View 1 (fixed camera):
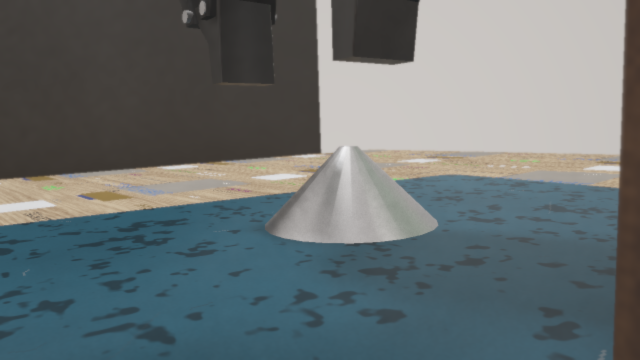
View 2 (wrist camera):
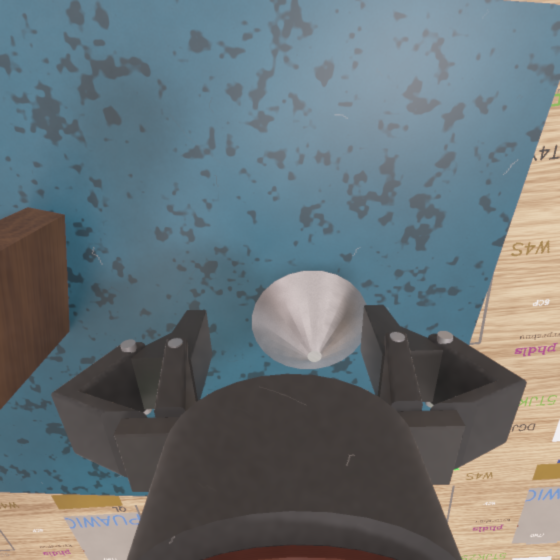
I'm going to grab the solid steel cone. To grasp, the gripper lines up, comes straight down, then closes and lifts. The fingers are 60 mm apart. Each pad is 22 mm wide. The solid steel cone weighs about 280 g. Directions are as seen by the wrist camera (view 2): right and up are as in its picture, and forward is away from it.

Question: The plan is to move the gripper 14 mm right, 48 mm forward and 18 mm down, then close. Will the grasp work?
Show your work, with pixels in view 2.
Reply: Open fingertips: (254, 355) and (369, 352)
Their height above the table: 18 mm
Way in: clear.
The fingers overlap it by 11 mm from their tips.
They meet a corner or a slope.
That's too steep for friction to hold.
Answer: No

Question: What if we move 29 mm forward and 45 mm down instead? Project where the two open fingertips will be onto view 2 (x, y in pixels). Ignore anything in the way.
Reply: (221, 418) and (348, 415)
